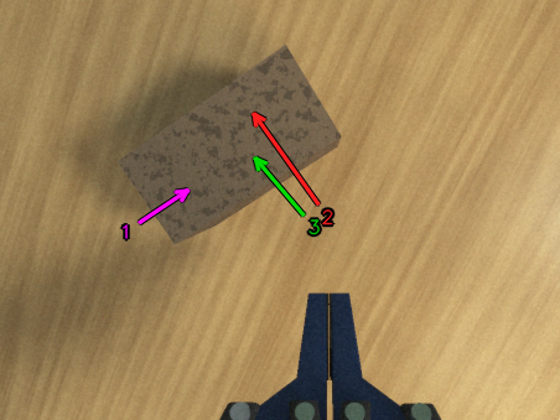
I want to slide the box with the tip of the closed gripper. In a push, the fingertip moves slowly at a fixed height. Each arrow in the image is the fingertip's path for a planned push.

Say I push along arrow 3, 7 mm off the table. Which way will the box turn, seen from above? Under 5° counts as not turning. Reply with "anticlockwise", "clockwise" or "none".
none
